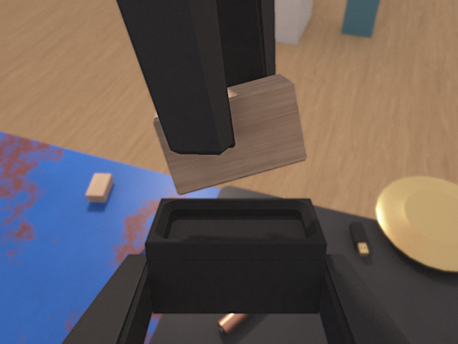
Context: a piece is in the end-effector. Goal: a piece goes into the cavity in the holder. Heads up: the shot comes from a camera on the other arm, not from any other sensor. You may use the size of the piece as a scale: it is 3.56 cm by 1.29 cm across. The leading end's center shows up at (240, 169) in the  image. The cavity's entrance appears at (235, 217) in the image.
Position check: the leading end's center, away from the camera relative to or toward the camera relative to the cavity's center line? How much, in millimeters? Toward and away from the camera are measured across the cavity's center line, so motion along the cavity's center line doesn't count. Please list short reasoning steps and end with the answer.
Leading end at (240, 169), cavity at (235, 217)
Gap along the axis ≈ 11.9 mm
Pushed straight in, it lands at (239, 206)
Its miss has a component of 11.2 px away from the camera
Scale that way ≈ 1.85 px/mm
Offset = 11.2 / 1.85 = 6.1 mm
So: 6.1 mm away
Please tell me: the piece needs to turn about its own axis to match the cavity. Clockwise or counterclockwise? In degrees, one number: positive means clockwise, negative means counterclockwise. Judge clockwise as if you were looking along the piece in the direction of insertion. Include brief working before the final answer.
Across its leading end, its midline runs from (180, 186) to (298, 153)
Matched to the cavity, that would run from (181, 182) to (300, 156)
So it's rolled about 8° counterclockwise
So: 8
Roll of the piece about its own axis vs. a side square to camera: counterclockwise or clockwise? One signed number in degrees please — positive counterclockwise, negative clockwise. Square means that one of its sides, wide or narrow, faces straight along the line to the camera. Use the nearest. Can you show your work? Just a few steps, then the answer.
Across its leading end, its midline runs from (180, 186) to (298, 153)
Square to the camera, that would run from (180, 184) to (299, 154)
So it's rolled about 2° counterclockwise
So: 2
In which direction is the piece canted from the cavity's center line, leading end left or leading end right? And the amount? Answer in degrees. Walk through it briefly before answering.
Leading end at (240, 169)
10 mm back along its center line: (231, 136)
If it were straight, that would be at (240, 135)
The difference has a component of 8.7 px left
At about 3.74 px/mm, that's 8.7 / 3.74 = 2.3 mm
Its rear end leans asin(2.3 / 10) = 13° that way, so its leading end points right
So: 13 deg right
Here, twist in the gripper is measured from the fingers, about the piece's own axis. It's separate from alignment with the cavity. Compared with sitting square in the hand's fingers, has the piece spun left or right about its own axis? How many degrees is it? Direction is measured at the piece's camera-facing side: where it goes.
32 deg right
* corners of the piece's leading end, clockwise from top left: (180, 177), (293, 146), (304, 160), (180, 195)
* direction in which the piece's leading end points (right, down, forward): [0.23, 0.88, 0.40]
